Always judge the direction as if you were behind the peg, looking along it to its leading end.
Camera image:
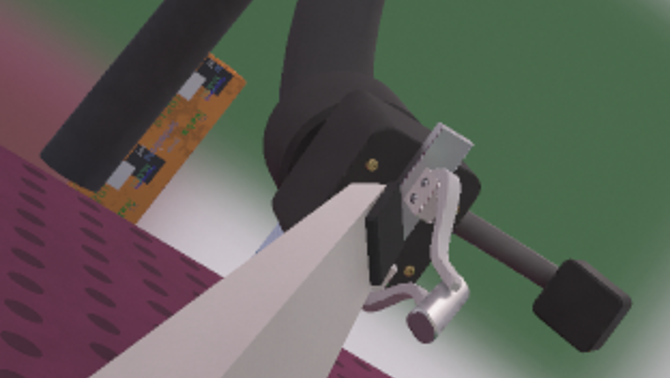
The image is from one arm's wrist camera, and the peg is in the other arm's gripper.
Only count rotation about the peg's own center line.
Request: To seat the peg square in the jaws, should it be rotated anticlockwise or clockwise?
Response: clockwise

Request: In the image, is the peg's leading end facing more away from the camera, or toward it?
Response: toward

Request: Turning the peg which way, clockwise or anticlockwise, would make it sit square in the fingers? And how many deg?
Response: clockwise, 21°
